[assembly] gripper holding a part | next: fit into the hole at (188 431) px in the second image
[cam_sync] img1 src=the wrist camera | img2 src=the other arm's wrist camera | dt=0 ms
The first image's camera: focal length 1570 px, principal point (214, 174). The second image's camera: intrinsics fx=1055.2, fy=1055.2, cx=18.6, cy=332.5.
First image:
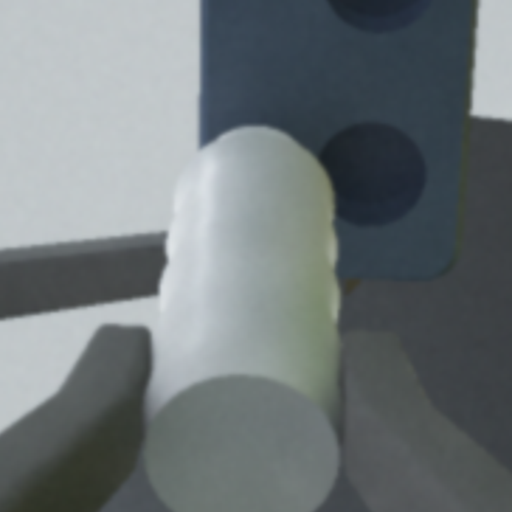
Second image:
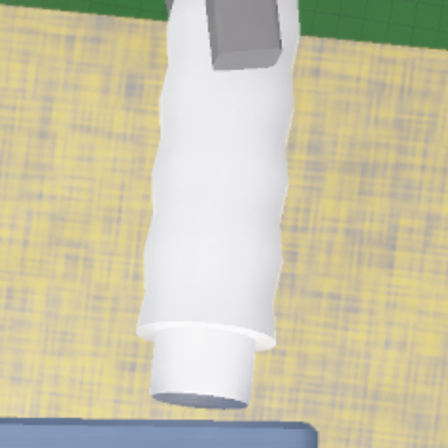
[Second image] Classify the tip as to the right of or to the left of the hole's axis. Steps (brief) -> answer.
Tip at (199, 401), hole at (188, 431)
Gap along the axis ≈ 3.6 mm
Pushed straight in, it lands at (199, 423)
Its miss has a component of 11.0 px to the right
Scale that way ≈ 6.03 px/mm
Offset = 11.0 / 6.03 = 1.8 mm
Answer: right
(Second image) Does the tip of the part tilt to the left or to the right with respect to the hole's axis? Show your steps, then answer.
Tip at (199, 401)
50 mm back along its center line: (225, 111)
If it were straight, that would be at (195, 105)
The difference has a component of 29.9 px to the right
At about 6.01 px/mm, that's 29.9 / 6.01 = 5.0 mm
Its rear end leans asin(5.0 / 50) = 6° that way, so its tip points to the left
Answer: left
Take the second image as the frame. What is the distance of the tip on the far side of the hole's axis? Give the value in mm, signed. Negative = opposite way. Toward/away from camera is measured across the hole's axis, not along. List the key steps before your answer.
The second image: tip at (199, 401), hole at (188, 431)
The first image: tip at (255, 174), hole at (370, 175)
Let g be the gap along the axis, d the offset away from the second image's camera, and s the offset to the right in the second image
s ≈ 1.8 mm
In the second image it looks 4.8 mm out along the axis: 1.0 g - 0.07 d = 4.8
In the first image it looks -16.8 mm across the axis (right is positive): 0.97 d - 0.23 s = -16.8
Solving: g = 3.6 mm, d = -16.9 mm
Answer: -16.9
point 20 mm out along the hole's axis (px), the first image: (372, 222)
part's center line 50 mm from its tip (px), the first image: (246, 353)
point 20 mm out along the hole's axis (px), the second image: (187, 319)
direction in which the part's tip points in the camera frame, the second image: [-0.12, 0.97, -0.19]
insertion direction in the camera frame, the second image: [-0.02, 0.99, -0.16]
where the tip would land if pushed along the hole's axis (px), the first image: (257, 166)
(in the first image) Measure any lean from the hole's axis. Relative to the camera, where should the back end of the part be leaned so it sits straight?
Toward the camera
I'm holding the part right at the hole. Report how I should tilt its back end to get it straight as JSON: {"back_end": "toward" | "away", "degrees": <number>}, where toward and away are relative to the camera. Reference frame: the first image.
{"back_end": "toward", "degrees": 6}
